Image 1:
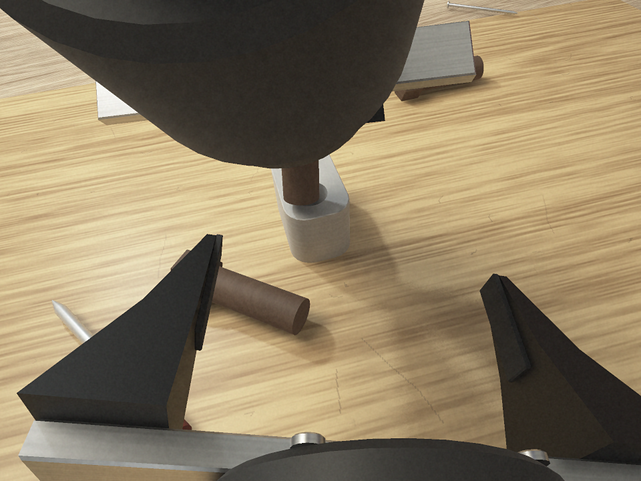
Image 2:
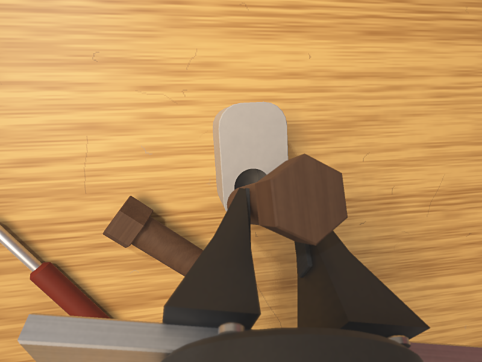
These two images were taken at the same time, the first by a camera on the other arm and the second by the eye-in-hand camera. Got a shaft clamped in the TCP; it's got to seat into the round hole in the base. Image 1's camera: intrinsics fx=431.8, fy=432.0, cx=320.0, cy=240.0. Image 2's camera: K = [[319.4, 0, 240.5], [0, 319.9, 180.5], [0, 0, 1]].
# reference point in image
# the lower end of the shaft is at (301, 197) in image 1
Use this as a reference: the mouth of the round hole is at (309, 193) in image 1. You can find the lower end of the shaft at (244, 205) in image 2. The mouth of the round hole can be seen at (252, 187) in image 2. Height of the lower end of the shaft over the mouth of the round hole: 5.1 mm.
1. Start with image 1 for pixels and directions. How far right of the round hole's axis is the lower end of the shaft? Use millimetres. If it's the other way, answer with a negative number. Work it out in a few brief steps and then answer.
Tip at (301, 197), round hole at (309, 193)
Gap along the axis ≈ 5.1 mm
Pushed straight in, it lands at (302, 205)
Its miss has a component of 8.3 px left
Scale that way ≈ 2.11 px/mm
Offset = 8.3 / 2.11 = 3.9 mm
Answer: -3.9

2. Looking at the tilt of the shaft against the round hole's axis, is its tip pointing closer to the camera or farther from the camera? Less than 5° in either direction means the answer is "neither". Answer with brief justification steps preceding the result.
If it were straight, the shaft would be seen about 48° from end-on
It's seen about 64° from end-on
Its rear end leans 64 - 48 = 16° farther from the camera, so its tip points closer to the camera
Answer: closer

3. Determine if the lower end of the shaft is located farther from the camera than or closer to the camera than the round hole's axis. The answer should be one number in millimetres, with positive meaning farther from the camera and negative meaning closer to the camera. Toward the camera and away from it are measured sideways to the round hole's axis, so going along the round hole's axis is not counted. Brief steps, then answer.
Image 1: tip at (301, 197), round hole at (309, 193)
Image 2: tip at (244, 205), round hole at (252, 187)
Let g be the gap along the axis, d the offset away from image 1's camera, and s the offset to the right in image 1
s ≈ -3.9 mm
In image 1 it looks -1.2 mm out along the axis: 0.75 g + 0.66 d + 0.01 s = -1.2
In image 2 it looks 2.7 mm out along the axis: 0.28 g - 0.57 d + 0.77 s = 2.7
Solving: g = 5.1 mm, d = -7.5 mm
Answer: -7.5
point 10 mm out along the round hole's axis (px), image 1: (307, 177)
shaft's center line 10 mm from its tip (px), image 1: (300, 176)
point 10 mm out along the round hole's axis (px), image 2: (257, 191)
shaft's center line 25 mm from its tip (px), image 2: (263, 203)
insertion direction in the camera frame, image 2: [-0.17, -0.17, 0.97]
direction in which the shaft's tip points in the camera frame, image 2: [-0.26, 0.10, 0.96]
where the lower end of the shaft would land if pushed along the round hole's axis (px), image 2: (242, 202)

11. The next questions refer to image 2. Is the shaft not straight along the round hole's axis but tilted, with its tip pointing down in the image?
yes
